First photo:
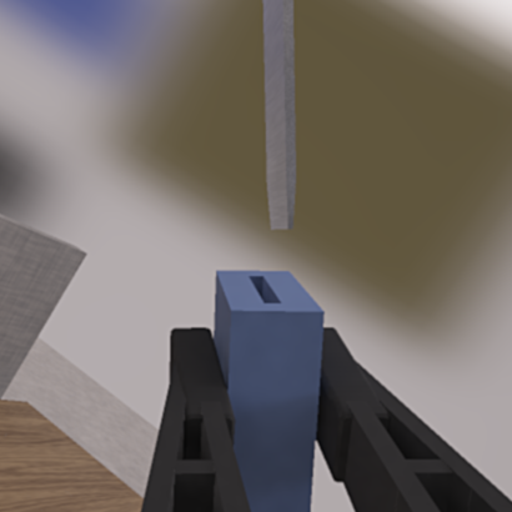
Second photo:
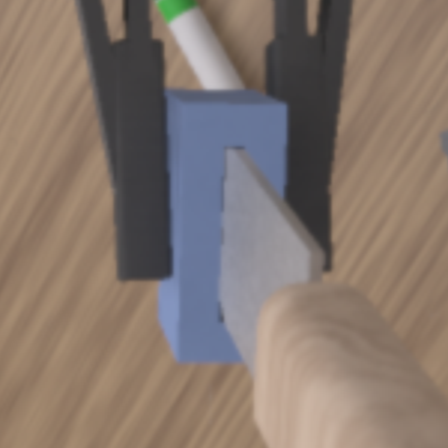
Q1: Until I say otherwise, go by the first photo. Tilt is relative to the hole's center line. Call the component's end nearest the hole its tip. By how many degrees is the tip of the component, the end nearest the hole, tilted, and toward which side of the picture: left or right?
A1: 4° to the right
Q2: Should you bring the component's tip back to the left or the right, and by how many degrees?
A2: The left, 4°
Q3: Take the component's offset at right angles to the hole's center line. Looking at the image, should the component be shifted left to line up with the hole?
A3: Yes
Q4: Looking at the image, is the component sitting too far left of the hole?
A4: No
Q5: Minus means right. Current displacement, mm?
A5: -2.4 mm
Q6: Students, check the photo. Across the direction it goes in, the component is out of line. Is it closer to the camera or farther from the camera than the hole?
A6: Closer
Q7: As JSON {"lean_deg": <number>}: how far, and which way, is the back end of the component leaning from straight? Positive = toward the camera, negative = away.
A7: {"lean_deg": -7}
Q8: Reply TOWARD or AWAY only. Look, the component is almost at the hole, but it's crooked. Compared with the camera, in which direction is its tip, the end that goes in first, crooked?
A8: TOWARD
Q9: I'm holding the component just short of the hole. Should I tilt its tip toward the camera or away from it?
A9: Away from the camera.
